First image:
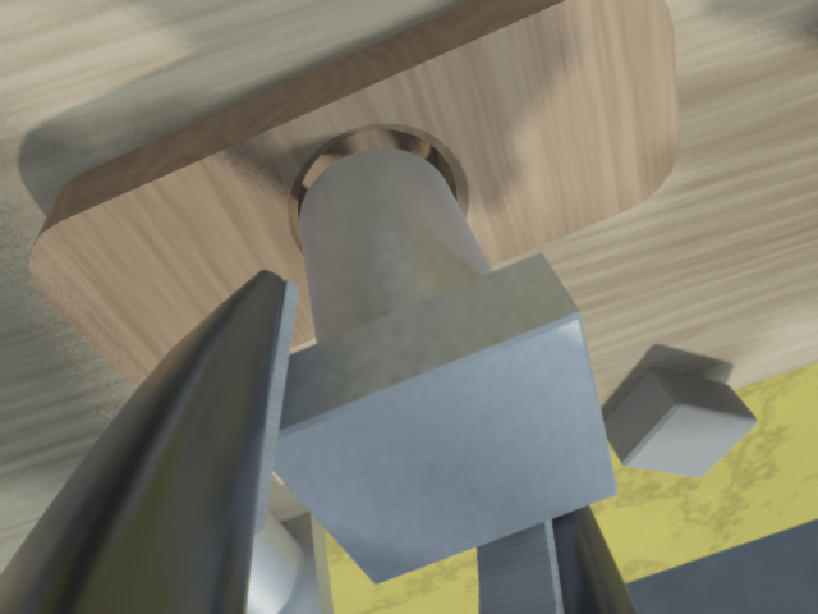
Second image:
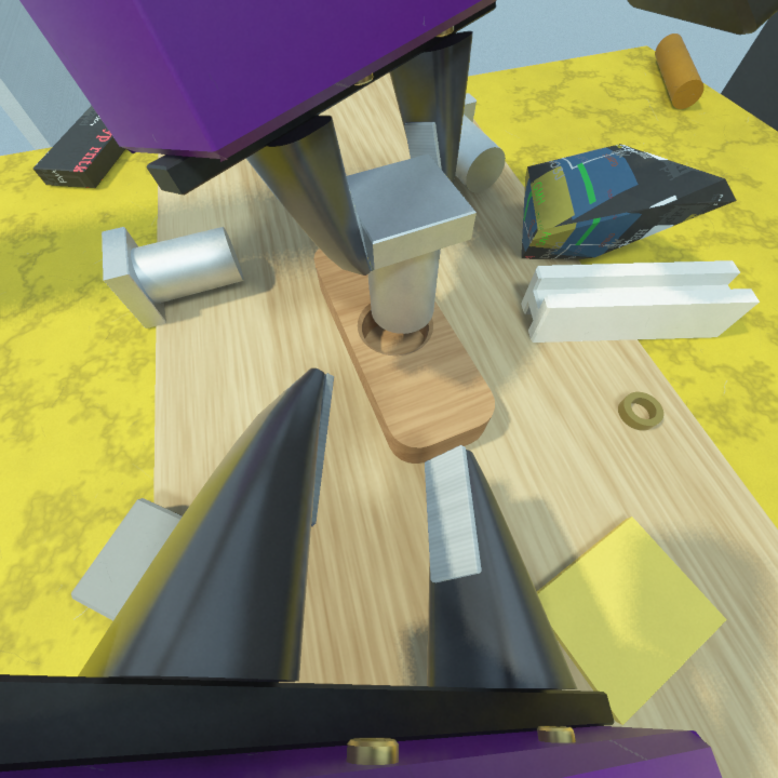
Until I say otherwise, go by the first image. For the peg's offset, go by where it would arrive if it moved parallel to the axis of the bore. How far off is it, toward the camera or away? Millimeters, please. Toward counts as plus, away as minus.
+4 mm
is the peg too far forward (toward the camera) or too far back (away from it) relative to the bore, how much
too far forward, 4 mm
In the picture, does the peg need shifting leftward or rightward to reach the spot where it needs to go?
It needs shifting rightward.
